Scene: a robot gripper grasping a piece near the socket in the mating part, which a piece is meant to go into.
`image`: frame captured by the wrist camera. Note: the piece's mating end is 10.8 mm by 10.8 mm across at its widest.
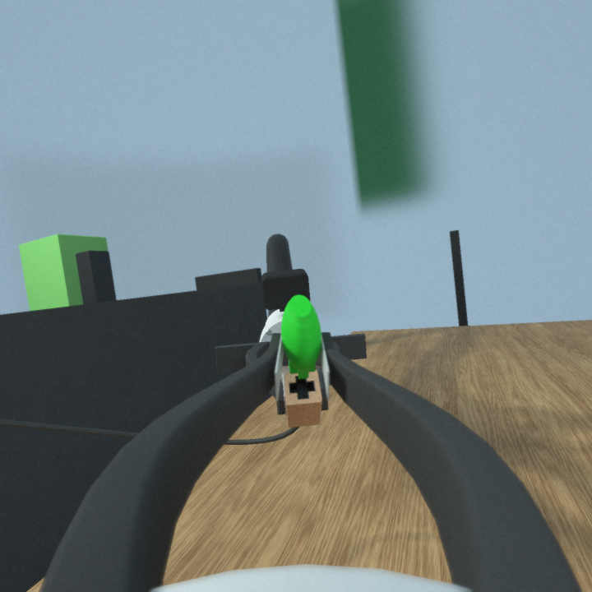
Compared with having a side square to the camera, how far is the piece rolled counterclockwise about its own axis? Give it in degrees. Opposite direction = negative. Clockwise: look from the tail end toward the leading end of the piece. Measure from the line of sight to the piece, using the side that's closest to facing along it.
6
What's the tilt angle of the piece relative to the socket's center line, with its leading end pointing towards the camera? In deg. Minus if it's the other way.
11
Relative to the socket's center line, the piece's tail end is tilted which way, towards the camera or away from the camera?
Away
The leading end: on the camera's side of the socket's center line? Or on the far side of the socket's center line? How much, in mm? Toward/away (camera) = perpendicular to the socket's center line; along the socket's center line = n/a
0.1 mm to the far side
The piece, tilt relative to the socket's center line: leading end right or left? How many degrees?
1° right
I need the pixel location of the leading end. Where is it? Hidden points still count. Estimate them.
(302, 369)
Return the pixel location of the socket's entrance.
(302, 387)
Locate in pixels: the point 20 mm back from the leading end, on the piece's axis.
(301, 334)
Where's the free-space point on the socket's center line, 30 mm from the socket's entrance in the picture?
(302, 348)
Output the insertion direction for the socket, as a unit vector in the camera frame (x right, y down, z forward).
[0.02, 0.70, 0.72]
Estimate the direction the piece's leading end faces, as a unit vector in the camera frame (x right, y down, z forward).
[0.03, 0.82, 0.57]
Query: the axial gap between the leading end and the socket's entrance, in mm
14.9
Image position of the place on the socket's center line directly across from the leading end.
(302, 369)
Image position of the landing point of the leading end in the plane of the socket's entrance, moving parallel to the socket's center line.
(302, 386)
